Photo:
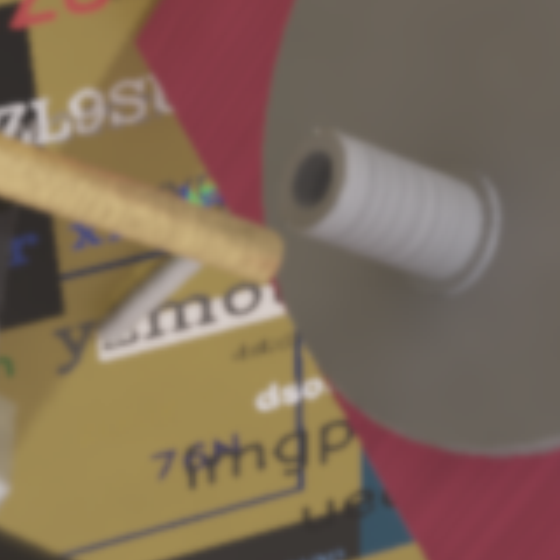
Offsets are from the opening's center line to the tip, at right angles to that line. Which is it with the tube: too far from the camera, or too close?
Too far from the camera, 3.9 mm.
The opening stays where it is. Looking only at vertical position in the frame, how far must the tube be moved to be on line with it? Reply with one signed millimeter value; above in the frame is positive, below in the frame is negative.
+11.6 mm
